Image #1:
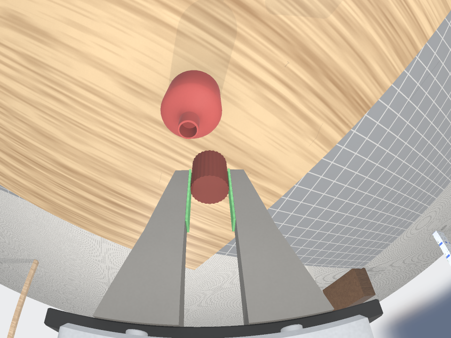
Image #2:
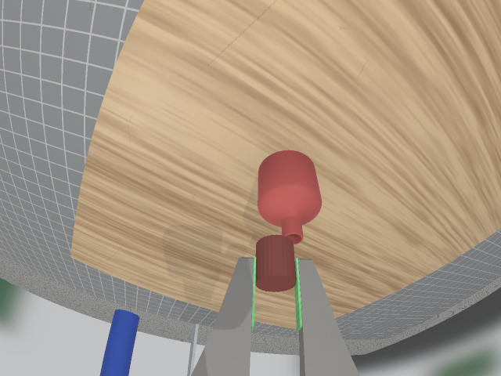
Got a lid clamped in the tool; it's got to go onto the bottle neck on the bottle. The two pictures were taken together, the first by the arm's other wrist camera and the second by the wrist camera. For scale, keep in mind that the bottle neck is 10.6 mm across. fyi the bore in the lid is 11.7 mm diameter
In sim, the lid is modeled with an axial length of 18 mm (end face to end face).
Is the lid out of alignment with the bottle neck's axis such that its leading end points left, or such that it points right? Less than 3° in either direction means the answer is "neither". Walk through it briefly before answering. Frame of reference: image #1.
Leading end at (209, 164)
10 mm back along its center line: (209, 177)
If it were straight, that would be at (209, 177)
The difference has a component of 0.1 px left
At about 2.26 px/mm, that's 0.1 / 2.26 = 0.0 mm
Its rear end leans asin(0.0 / 10) = 0° that way
Answer: neither

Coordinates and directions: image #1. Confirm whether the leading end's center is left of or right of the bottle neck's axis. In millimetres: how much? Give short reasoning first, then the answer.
Leading end at (209, 164), bottle neck at (188, 130)
Gap along the axis ≈ 12.0 mm
Pushed straight on, it lands at (209, 150)
Its miss has a component of 22.7 px right
Scale that way ≈ 1.99 px/mm
Offset = 22.7 / 1.99 = 11.4 mm
Answer: Right, 11.4 mm

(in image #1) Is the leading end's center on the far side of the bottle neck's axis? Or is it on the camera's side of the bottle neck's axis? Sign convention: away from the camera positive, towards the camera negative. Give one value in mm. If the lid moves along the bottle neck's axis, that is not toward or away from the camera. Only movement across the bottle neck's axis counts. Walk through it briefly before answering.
Image #1: leading end at (209, 164), bottle neck at (188, 130)
Image #2: leading end at (274, 245), bottle neck at (292, 239)
Let g be the gap along the axis, d the offset away from image #1's camera, and s the offset to the right in image #1
s ≈ 11.4 mm
In image #1 it looks 14.6 mm out along the axis: 0.48 g + 0.87 d - 0.09 s = 14.6
In image #2 it looks 2.0 mm out along the axis: 0.82 g - 0.55 d - 0.15 s = 2.0
Solving: g = 12.1 mm, d = 11.3 mm
Answer: 11.3
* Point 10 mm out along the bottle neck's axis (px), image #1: (186, 140)
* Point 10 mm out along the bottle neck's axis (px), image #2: (294, 256)
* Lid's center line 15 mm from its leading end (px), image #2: (275, 276)
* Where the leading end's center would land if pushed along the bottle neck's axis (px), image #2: (274, 223)
